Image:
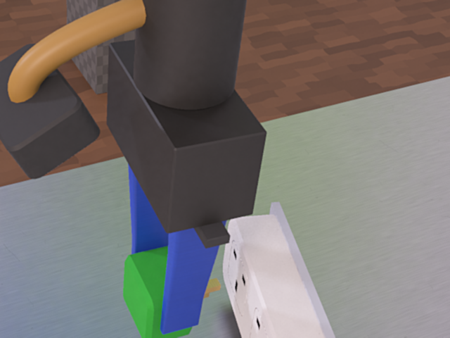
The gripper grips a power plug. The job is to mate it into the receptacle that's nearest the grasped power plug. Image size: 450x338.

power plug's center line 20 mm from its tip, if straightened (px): (177, 285)
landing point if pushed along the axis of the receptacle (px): (238, 278)
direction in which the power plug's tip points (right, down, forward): [0.91, -0.18, 0.38]
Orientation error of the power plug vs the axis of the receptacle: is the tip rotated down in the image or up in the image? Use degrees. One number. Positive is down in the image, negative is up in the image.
-8
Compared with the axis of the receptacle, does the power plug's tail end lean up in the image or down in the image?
down
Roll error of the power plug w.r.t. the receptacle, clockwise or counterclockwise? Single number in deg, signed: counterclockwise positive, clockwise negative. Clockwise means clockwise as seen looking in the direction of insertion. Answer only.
0
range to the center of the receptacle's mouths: 54.2 cm
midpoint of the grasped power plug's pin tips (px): (210, 281)
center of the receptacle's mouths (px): (237, 277)
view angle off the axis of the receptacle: 76°
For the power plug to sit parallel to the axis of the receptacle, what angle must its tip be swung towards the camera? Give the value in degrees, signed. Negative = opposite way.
8
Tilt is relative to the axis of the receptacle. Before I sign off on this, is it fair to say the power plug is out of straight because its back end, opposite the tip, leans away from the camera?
No
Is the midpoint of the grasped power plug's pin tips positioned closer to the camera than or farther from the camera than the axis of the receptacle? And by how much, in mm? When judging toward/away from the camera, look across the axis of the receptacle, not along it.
Can't tell exactly from this view: probably between 3.0 mm closer and 9.0 mm farther. A closer look or another angle would help.
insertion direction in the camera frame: [0.97, -0.07, 0.24]
